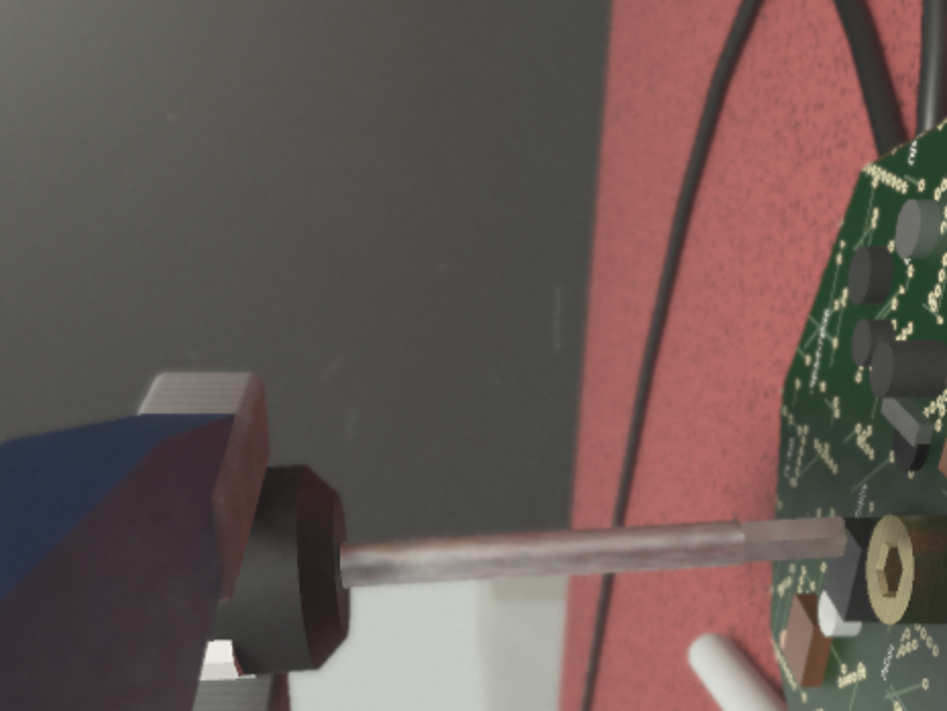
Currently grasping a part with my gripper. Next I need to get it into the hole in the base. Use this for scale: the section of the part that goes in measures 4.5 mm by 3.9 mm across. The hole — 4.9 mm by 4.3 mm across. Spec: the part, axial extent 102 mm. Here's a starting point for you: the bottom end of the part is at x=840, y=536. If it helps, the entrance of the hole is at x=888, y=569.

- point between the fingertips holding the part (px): x=230, y=561
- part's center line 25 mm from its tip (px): x=586, y=551
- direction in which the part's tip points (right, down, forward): [1.00, -0.06, -0.04]
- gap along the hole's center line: 3 mm
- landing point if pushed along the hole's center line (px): x=871, y=536
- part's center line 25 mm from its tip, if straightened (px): x=587, y=536
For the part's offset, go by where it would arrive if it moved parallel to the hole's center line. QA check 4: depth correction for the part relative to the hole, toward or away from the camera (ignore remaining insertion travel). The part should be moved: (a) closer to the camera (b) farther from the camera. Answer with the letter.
a
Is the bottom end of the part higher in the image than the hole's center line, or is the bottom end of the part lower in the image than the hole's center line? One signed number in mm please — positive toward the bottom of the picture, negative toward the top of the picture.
-3
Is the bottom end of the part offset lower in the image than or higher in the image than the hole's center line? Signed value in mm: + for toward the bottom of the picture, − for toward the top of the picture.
-3
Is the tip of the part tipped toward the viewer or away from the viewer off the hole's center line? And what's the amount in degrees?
2 degrees toward
